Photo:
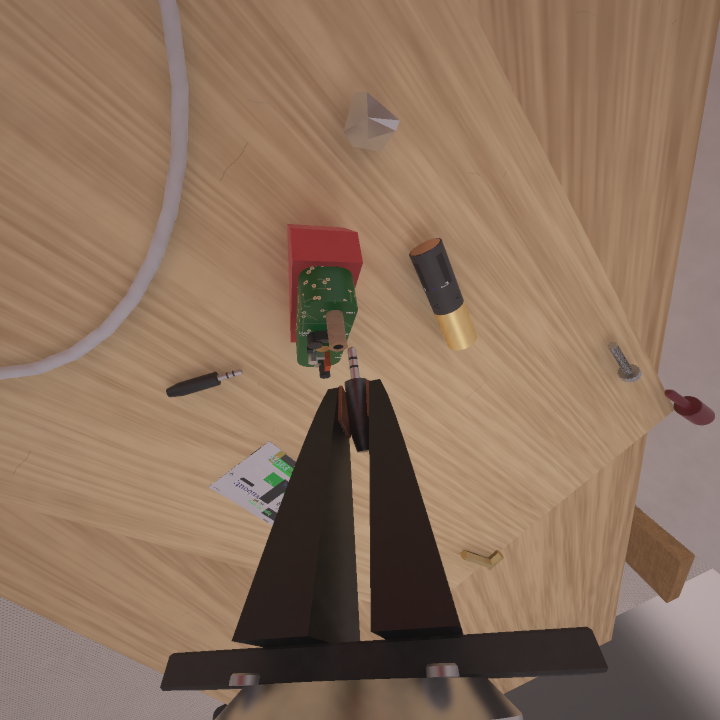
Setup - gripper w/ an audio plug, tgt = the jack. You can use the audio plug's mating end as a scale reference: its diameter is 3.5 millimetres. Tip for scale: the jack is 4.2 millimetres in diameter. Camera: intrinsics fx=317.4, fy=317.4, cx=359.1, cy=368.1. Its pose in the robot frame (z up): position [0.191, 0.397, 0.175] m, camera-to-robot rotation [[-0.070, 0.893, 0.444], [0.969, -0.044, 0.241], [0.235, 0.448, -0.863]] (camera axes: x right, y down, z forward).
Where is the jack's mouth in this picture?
[338, 346]

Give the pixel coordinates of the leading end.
[351, 348]

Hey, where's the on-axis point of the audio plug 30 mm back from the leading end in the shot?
[361, 423]

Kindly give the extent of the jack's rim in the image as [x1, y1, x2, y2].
[333, 344, 343, 349]

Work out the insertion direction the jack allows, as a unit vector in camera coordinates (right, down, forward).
[-0.14, -0.92, 0.38]

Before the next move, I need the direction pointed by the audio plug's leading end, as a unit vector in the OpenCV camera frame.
[-0.13, -0.93, 0.35]

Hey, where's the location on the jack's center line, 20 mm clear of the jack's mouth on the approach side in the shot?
[344, 394]

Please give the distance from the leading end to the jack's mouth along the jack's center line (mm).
1.2 mm

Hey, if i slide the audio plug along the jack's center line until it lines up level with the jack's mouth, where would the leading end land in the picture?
[351, 345]

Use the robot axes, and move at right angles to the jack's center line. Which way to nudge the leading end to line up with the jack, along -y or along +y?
-y

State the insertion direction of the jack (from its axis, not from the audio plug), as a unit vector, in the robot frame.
[-0.64, 0.00, -0.77]

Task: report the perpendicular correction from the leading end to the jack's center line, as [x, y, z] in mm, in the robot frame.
[0.5, -5.1, -0.4]

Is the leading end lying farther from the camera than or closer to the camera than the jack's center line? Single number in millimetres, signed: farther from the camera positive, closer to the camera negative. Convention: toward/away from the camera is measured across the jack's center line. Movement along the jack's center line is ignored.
0.5

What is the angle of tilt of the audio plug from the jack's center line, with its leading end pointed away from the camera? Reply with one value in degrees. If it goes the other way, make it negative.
-2
